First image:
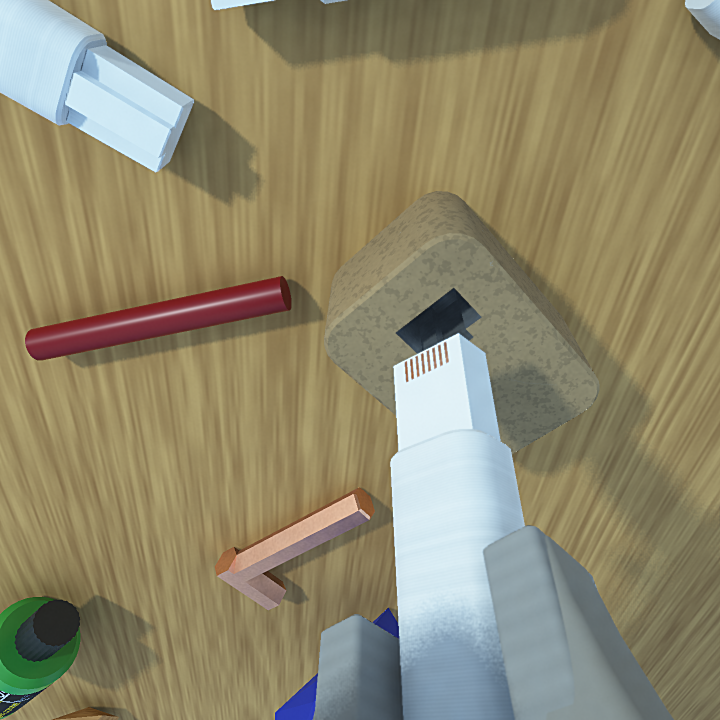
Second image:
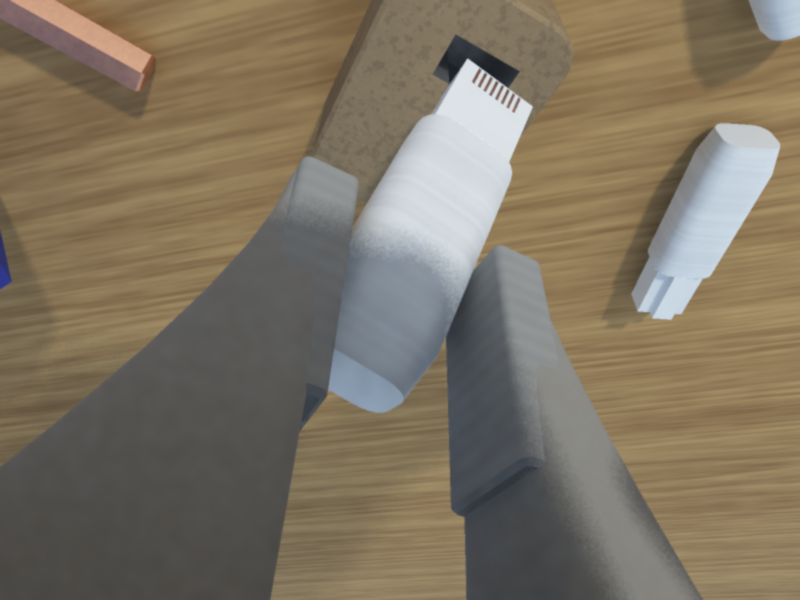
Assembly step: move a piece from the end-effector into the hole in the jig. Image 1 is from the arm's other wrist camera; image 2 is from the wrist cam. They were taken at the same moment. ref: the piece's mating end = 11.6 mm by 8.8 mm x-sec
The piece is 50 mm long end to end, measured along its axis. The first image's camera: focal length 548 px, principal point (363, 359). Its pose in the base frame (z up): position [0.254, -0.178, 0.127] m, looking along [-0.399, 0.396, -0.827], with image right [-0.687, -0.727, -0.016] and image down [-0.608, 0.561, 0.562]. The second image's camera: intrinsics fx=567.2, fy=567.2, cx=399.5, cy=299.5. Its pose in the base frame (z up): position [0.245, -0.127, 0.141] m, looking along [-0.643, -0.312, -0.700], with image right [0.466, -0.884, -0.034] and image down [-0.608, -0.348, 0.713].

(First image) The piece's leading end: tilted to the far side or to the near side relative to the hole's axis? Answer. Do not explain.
near side
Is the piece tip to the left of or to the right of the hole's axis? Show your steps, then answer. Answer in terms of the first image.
Leading end at (438, 358), hole at (438, 325)
Gap along the axis ≈ 12.0 mm
Pushed straight in, it lands at (431, 317)
Its miss has a component of 5.1 px left
Scale that way ≈ 6.14 px/mm
Offset = 5.1 / 6.14 = 0.8 mm
So: left
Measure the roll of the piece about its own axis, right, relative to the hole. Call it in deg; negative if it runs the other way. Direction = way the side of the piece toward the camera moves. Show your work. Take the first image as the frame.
Across its leading end, its midline runs from (407, 373) to (472, 342)
Matched to the hole, that would run from (407, 373) to (471, 341)
So it's rolled about 0°
So: 0
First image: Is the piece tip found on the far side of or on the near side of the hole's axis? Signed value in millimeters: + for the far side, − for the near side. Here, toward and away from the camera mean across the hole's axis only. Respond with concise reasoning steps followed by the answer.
The first image: leading end at (438, 358), hole at (438, 325)
The second image: leading end at (488, 97), hole at (475, 73)
Let g be the gap along the axis, d the offset away from the first image's camera, and s the offset to the right in the first image
s ≈ -0.8 mm
In the first image it looks 4.8 mm out along the axis: 0.52 g + 0.85 d + 0.01 s = 4.8
In the second image it looks 1.4 mm across the axis (right is positive): -0.95 d + 0.32 s = 1.4
Solving: g = 12.1 mm, d = -1.7 mm
So: -1.7
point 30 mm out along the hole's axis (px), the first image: (462, 452)
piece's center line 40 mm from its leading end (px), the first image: (475, 674)
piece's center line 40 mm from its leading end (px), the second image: (384, 303)
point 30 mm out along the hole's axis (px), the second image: (489, 174)
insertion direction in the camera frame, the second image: [0.03, -0.71, 0.70]
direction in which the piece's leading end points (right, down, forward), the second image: [0.37, -0.76, 0.53]
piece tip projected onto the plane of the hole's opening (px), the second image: (483, 63)
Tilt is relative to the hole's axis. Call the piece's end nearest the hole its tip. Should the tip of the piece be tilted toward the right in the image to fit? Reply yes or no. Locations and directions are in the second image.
no
